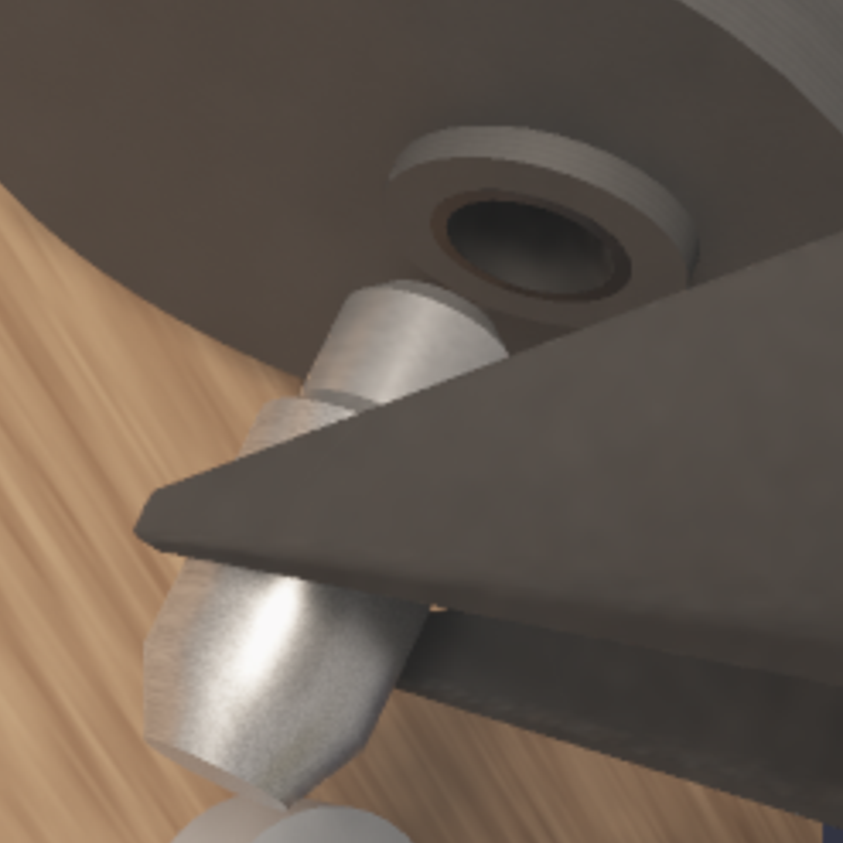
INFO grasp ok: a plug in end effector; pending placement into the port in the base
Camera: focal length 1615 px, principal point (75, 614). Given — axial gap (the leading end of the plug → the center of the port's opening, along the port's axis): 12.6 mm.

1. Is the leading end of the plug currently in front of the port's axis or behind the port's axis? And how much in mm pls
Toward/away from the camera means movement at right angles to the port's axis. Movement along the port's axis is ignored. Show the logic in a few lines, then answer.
Leading end at (437, 315), port at (528, 248)
Gap along the axis ≈ 12.6 mm
Pushed straight in, it lands at (488, 186)
Its miss has a component of 46.5 px toward the viewer
Scale that way ≈ 5.66 px/mm
Offset = 46.5 / 5.66 = 8.2 mm
Answer: In front, 8.2 mm

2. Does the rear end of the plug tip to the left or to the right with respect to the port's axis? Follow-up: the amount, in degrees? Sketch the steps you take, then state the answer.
Leading end at (437, 315)
30 mm back along its center line: (284, 631)
If it were straight, that would be at (309, 641)
The difference has a component of 27.0 px to the left
At about 12.51 px/mm, that's 27.0 / 12.51 = 2.2 mm
Its rear end leans asin(2.2 / 30) = 4° that way, so its leading end points to the right
Answer: Left, 4 degrees

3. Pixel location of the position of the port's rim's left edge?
(447, 221)

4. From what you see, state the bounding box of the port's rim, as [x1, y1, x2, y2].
[446, 199, 614, 293]

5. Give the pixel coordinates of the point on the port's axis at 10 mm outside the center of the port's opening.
(490, 346)

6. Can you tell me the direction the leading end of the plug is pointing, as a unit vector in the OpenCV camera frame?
[0.45, -0.88, 0.15]

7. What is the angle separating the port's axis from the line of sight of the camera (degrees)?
63 degrees

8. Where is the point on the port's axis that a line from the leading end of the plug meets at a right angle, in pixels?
(481, 372)
